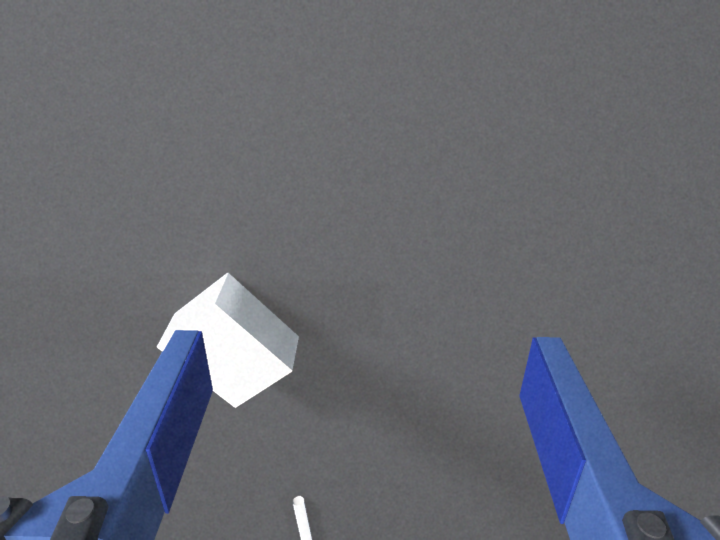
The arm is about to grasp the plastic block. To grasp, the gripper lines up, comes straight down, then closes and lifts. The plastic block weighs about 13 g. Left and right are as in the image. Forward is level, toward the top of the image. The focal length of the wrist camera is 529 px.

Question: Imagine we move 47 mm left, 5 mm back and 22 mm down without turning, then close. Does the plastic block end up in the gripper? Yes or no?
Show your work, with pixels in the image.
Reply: Open fingertips: [82, 324] and [356, 329]
Their height above the table: 6 mm
Way in: clear.
The fingers overlap it by 10 mm from their tips.
Width at the pads: 40 mm
Once gripped, the pads press on it head-on.
Weight: about 13 g
Center of mass: [231, 341], 4 mm horizontally from the middle of where it's gripped
The pads can hold that.
Answer: Yes

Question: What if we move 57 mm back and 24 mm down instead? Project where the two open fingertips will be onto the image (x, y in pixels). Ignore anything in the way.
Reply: [248, 433] and [484, 438]

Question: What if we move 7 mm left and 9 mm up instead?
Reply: [171, 383] and [506, 390]

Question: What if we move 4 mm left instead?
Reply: [194, 360] and [511, 367]
